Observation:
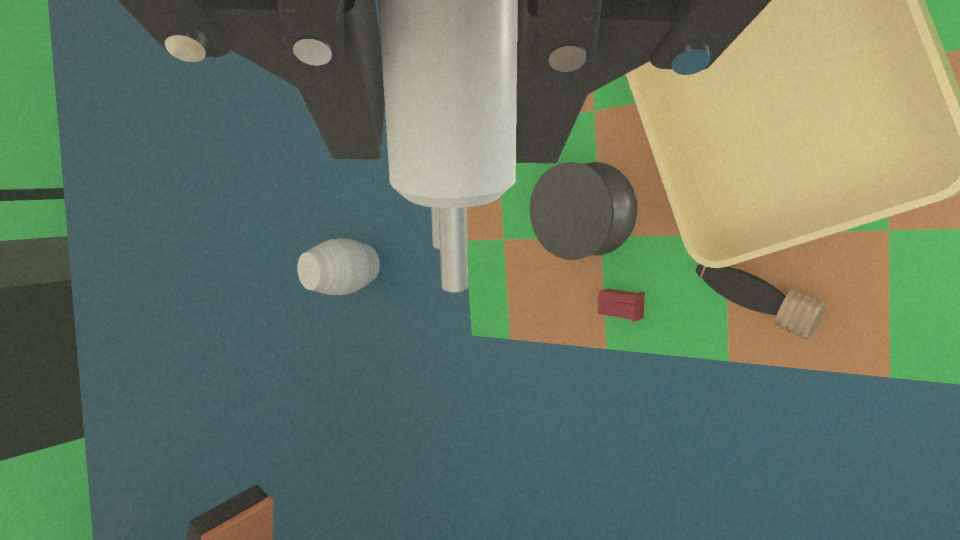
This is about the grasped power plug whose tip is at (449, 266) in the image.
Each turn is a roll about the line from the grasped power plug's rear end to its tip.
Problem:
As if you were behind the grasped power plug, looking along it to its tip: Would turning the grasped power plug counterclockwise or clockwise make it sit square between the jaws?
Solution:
Clockwise
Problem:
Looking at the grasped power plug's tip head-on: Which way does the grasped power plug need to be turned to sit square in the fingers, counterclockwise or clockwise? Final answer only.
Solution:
Counterclockwise
